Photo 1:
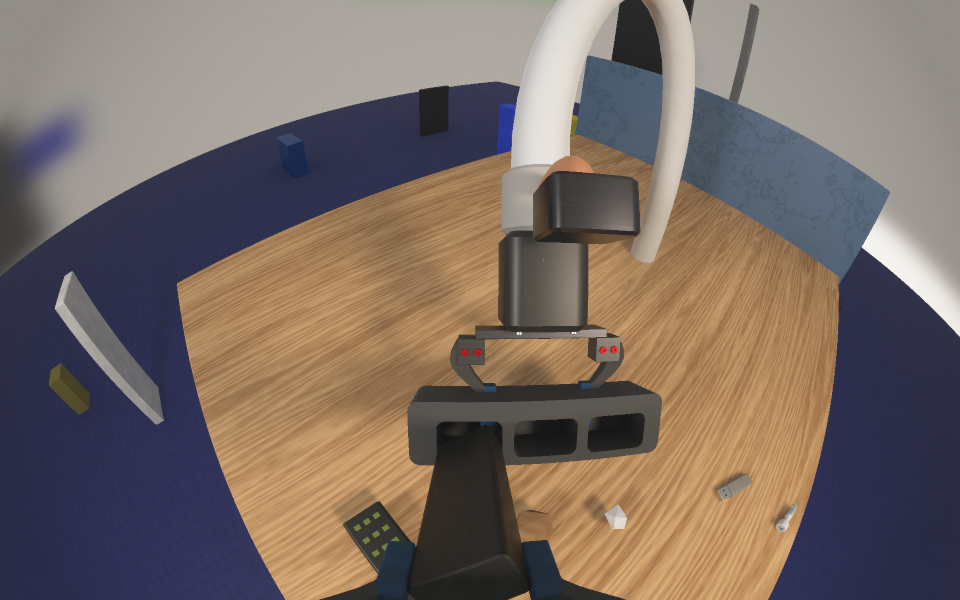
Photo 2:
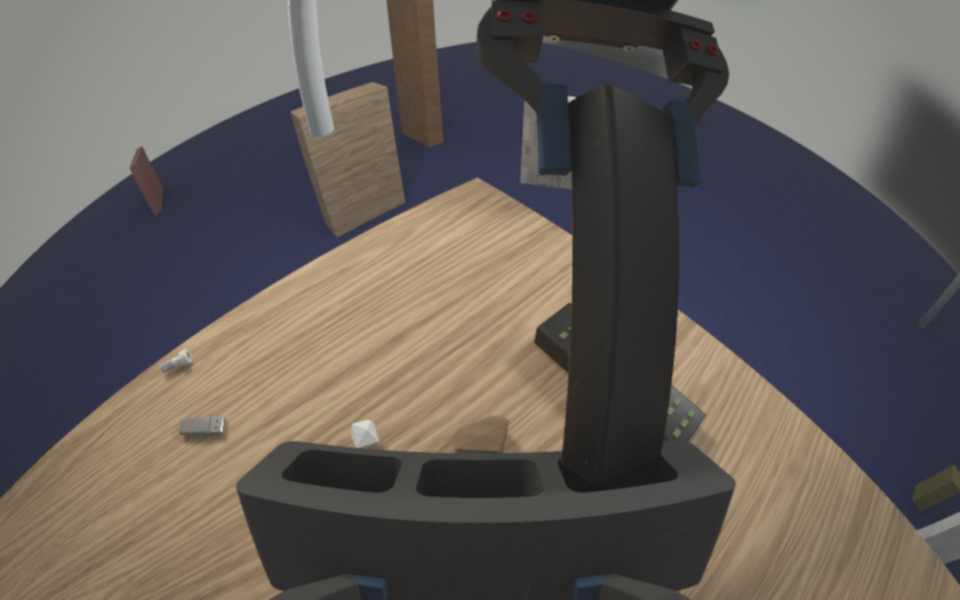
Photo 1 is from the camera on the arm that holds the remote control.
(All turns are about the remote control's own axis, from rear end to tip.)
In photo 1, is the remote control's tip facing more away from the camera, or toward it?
Away
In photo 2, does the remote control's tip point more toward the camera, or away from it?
Away
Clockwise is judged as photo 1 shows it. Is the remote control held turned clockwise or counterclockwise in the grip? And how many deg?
Counterclockwise, 27.6 deg
